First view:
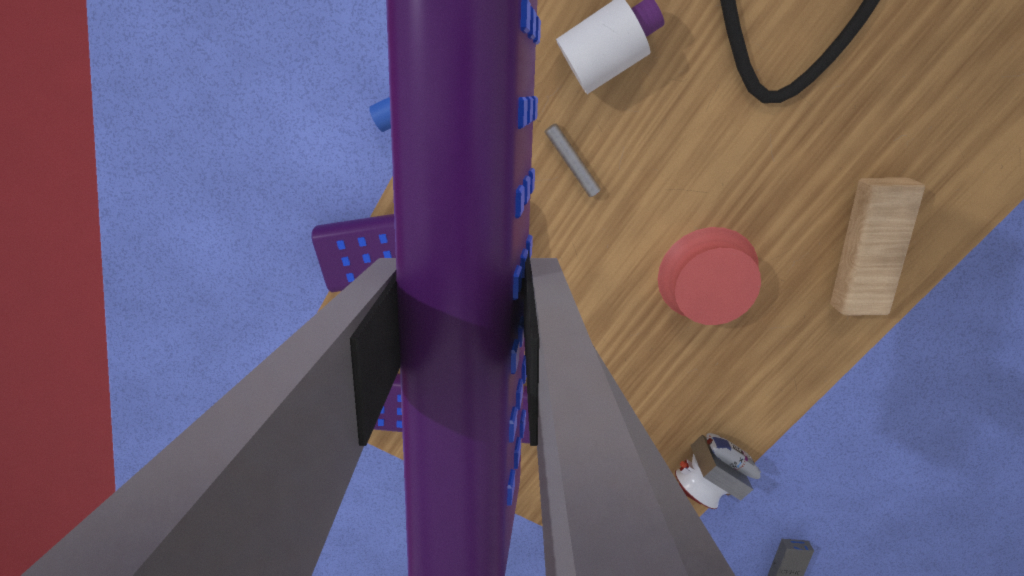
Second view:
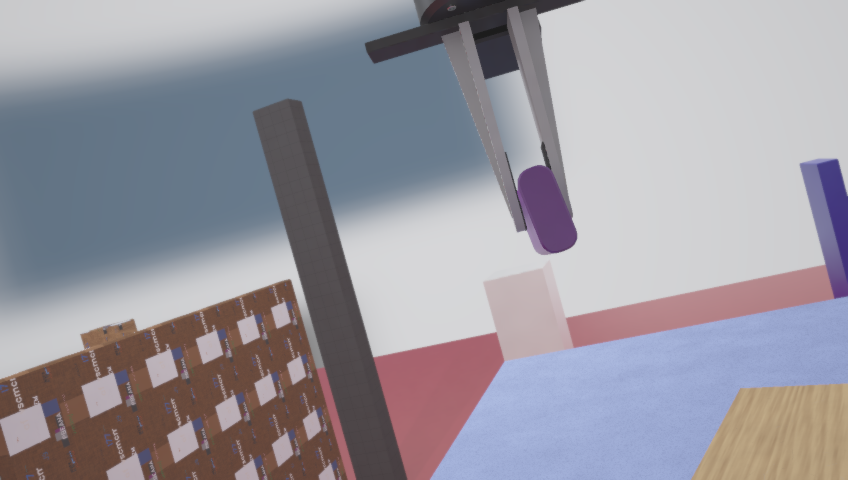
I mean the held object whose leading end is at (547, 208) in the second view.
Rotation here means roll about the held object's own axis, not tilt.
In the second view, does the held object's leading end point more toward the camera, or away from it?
toward

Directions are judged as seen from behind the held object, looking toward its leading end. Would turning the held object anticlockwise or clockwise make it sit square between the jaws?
anticlockwise
